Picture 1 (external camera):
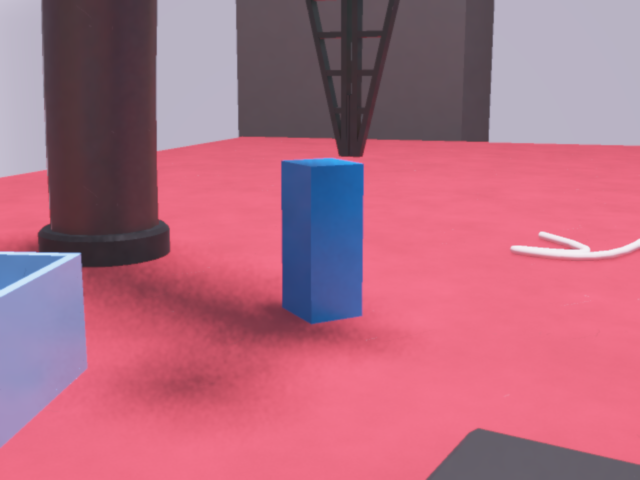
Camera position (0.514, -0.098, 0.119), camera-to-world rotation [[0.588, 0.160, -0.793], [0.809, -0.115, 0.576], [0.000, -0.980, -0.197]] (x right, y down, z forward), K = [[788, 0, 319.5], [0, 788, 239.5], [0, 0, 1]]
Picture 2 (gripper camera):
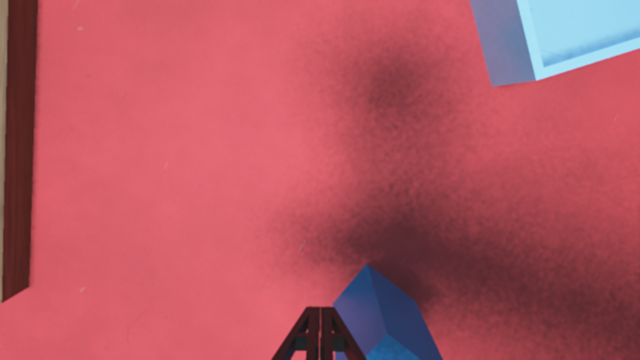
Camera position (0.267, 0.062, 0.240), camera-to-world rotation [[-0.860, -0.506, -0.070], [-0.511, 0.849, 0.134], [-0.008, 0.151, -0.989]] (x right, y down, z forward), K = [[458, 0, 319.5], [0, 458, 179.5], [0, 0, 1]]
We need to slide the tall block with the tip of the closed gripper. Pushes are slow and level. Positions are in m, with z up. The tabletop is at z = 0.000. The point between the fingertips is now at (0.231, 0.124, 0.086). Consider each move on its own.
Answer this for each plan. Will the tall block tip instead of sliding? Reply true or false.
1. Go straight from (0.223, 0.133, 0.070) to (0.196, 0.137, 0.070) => true
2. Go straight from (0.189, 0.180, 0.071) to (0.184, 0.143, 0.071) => true
